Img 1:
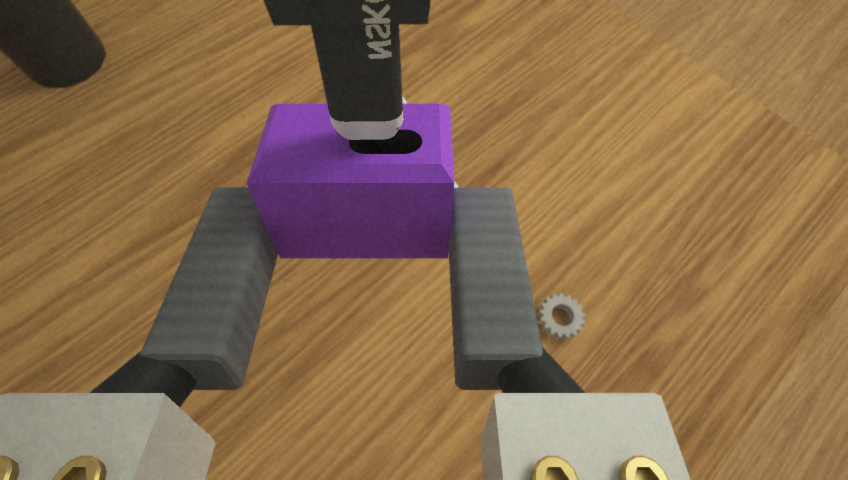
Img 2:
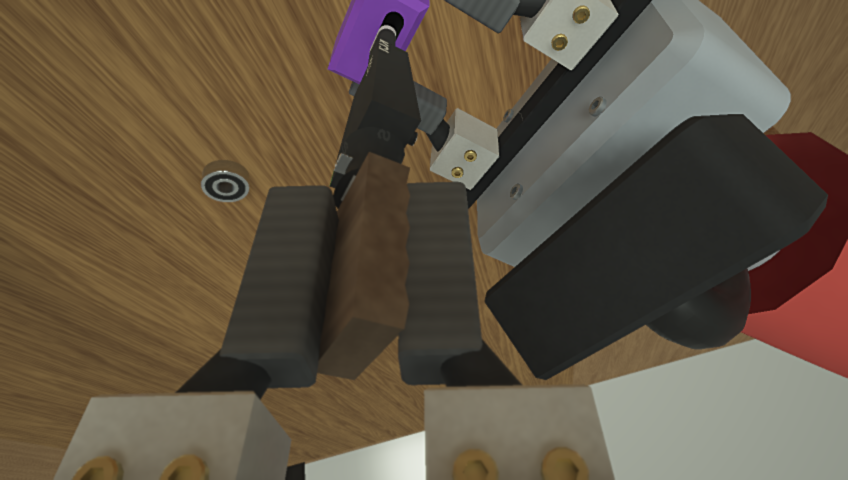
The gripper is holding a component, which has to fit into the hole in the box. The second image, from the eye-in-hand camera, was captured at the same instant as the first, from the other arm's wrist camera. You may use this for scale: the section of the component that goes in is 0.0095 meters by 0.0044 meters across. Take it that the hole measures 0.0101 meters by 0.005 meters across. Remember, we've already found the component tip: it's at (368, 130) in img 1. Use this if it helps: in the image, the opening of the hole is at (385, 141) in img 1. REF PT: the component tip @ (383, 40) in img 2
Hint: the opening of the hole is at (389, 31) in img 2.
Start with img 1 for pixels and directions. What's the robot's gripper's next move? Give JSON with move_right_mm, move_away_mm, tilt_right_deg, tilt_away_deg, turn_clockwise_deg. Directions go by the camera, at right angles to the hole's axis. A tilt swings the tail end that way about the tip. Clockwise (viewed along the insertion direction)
{"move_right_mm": 2.1, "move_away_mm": -0.9, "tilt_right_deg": 0, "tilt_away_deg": 1, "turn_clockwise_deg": 1}
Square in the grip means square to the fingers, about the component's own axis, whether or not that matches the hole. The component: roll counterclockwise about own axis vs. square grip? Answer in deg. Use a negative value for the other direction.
-29
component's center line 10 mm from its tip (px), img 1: (360, 64)
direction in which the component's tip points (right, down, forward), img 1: [0.00, 0.58, 0.81]
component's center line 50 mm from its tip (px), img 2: (370, 174)
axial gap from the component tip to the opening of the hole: 1.3 mm
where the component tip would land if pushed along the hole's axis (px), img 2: (383, 37)
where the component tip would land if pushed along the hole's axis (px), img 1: (369, 138)
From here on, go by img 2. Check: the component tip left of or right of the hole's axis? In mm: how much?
left, 1.3 mm
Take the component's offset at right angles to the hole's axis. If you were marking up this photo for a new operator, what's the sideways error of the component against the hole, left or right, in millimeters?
Left, 1.3 mm
